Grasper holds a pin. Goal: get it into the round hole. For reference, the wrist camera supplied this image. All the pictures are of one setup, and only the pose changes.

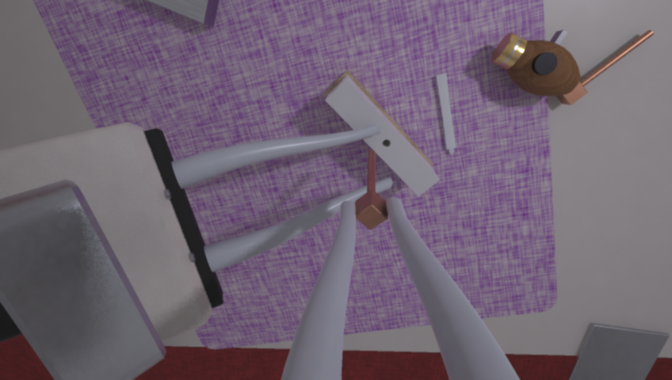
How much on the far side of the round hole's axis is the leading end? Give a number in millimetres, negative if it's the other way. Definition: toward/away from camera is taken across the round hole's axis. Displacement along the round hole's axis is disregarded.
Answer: -4
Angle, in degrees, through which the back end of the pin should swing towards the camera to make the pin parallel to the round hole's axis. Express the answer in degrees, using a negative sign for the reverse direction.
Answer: +9.7
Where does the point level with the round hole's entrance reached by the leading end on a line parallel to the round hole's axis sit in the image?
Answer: x=369, y=141
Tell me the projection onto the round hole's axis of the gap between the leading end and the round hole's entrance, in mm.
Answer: 25 mm

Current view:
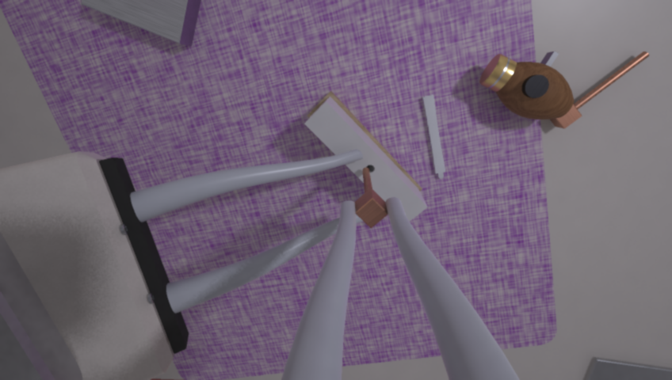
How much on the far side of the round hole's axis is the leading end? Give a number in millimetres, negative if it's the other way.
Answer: -1
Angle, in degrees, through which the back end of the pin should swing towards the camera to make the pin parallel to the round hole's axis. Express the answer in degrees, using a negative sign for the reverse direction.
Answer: -0.2
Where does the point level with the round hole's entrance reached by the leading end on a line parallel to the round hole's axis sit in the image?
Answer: x=365, y=168
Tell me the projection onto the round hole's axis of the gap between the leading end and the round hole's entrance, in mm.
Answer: 5 mm

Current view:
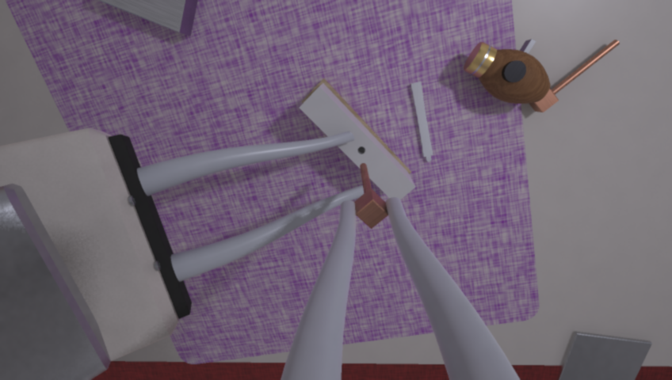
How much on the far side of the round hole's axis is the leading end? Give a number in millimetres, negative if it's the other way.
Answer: +4
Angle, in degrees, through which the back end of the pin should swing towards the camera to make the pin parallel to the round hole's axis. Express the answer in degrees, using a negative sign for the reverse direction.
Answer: +2.9
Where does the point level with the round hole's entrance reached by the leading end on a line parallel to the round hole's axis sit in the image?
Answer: x=362, y=156
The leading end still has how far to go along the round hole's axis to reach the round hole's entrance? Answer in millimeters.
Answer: Unclear at this size: probably 9 to 31 mm. A closer look would help.

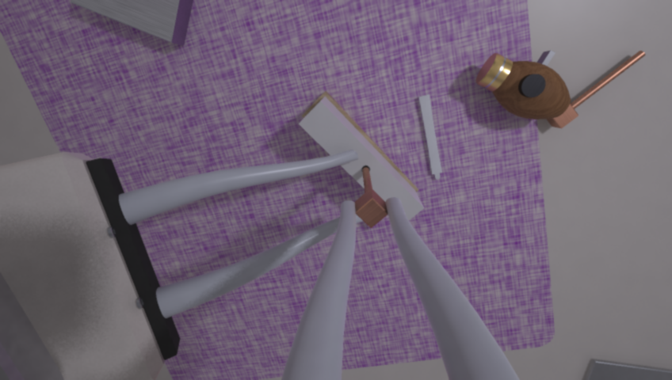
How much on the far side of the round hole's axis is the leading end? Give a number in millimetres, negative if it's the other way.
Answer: 0
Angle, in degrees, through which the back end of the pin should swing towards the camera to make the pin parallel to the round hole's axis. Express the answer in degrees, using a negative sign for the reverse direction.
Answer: 0.0
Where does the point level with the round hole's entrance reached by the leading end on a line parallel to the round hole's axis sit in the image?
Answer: x=365, y=169
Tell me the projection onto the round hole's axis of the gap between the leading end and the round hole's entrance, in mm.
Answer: 2 mm

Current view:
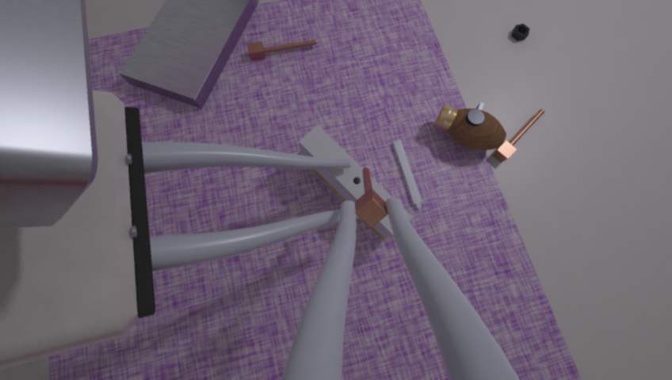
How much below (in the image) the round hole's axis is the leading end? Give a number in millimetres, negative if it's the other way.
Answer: 0
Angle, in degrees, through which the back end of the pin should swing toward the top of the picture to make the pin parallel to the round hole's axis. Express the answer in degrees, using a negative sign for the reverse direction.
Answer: +32.3
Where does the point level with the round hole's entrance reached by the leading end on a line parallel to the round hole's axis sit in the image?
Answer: x=359, y=180
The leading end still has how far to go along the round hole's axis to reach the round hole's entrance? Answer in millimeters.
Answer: Unclear from nearly end-on: probably 14 to 37 mm. A side view would help.

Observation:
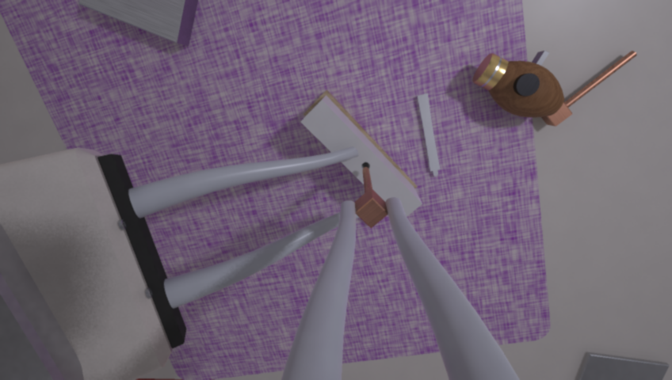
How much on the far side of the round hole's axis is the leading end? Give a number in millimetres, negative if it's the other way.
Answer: 0
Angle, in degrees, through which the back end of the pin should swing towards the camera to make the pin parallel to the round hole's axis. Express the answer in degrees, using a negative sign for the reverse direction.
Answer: +0.2
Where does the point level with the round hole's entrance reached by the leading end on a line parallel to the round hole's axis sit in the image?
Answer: x=365, y=166
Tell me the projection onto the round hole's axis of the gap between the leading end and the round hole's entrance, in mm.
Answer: 8 mm

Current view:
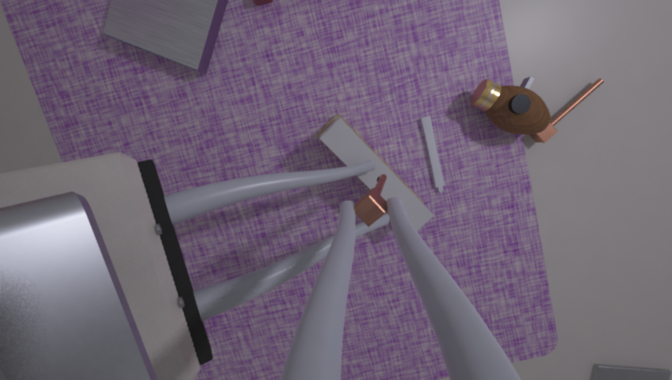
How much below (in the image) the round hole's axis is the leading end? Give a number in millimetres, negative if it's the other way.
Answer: -6
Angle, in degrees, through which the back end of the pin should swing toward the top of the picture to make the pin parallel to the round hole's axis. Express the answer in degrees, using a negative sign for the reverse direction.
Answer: +3.6
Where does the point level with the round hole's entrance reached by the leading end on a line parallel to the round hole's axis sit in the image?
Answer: x=378, y=172
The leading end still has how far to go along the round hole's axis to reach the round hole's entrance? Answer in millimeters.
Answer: Unclear at this size: probably 6 to 28 mm. A closer look would help.

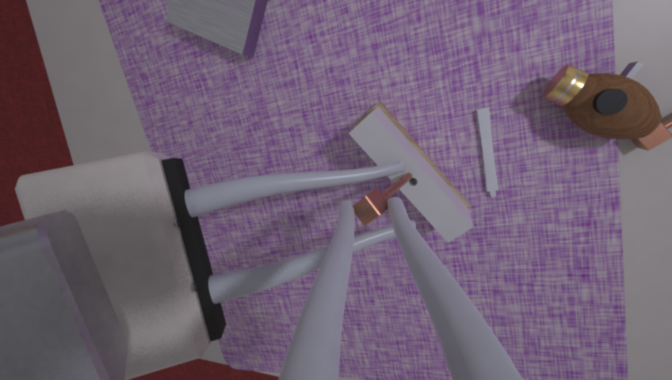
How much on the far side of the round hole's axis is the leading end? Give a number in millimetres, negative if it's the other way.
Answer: -5
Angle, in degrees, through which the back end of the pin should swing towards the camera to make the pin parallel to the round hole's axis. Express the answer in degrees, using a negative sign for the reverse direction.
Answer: -0.5
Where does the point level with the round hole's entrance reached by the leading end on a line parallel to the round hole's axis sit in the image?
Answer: x=409, y=173
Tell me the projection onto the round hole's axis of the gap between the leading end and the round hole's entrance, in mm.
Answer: 4 mm
